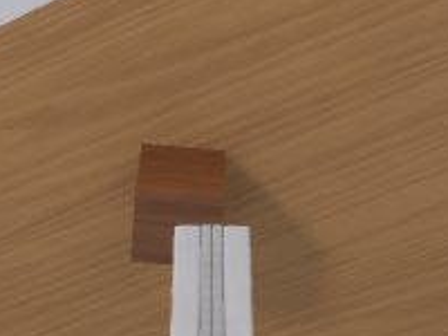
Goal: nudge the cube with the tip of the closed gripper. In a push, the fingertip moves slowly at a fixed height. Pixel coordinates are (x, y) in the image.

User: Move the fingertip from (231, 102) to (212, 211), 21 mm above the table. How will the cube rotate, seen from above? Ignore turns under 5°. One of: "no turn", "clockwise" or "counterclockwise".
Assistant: clockwise
